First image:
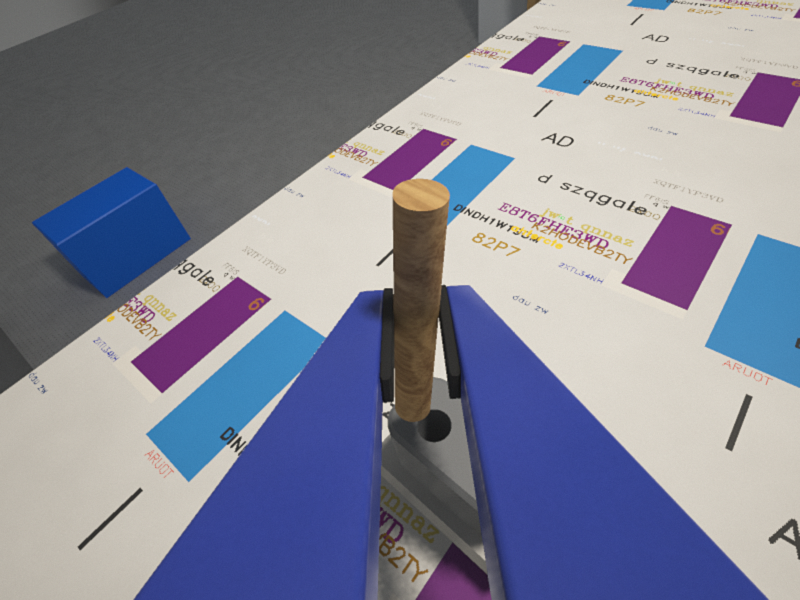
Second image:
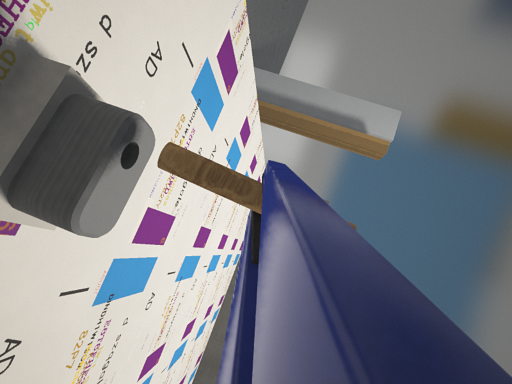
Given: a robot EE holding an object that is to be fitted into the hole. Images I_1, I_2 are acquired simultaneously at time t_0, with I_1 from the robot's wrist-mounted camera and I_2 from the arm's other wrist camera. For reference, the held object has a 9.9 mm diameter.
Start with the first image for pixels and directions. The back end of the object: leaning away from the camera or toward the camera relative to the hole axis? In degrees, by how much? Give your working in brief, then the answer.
Leading end at (412, 405)
50 mm back along its center line: (417, 274)
If it were straight, that would be at (385, 287)
The difference has a component of 8.9 px away from the camera
At about 3.73 px/mm, that's 8.9 / 3.73 = 2.4 mm
Its back end leans asin(2.4 / 50) = 3° that way, so its leading end points toward the camera
Answer: 3° away
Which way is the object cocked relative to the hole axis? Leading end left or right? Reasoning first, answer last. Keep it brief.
Leading end at (412, 405)
50 mm back along its center line: (417, 274)
If it were straight, that would be at (385, 287)
The difference has a component of 34.8 px right
At about 5.05 px/mm, that's 34.8 / 5.05 = 6.9 mm
Its back end leans asin(6.9 / 50) = 8° that way, so its leading end points left
Answer: left
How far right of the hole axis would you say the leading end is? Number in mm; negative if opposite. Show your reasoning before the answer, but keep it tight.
Leading end at (412, 405), hole at (434, 425)
Gap along the axis ≈ 13.3 mm
Pushed straight in, it lands at (417, 426)
Its miss has a component of 16.6 px left
Scale that way ≈ 3.37 px/mm
Offset = 16.6 / 3.37 = 4.9 mm
Answer: -4.9
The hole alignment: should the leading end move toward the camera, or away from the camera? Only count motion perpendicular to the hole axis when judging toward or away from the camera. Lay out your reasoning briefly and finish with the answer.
The first image: leading end at (412, 405), hole at (434, 425)
The second image: leading end at (165, 155), hole at (130, 155)
Let g be the gap along the axis, d the offset away from the first image's camera, and s the offset to the right in the first image
s ≈ -4.9 mm
In the first image it looks 6.1 mm out along the axis: 0.42 g + 0.91 d + 0.04 s = 6.1
In the second image it looks 10.1 mm out along the axis: 0.86 g + 0.39 d + 0.33 s = 10.1
Solving: g = 13.3 mm, d = 0.8 mm
Answer: toward
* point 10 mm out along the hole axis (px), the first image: (431, 410)
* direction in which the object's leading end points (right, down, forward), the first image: [-0.01, 0.71, 0.71]
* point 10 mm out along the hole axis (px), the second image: (155, 164)
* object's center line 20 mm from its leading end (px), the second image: (218, 179)
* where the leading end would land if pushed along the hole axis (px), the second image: (130, 142)
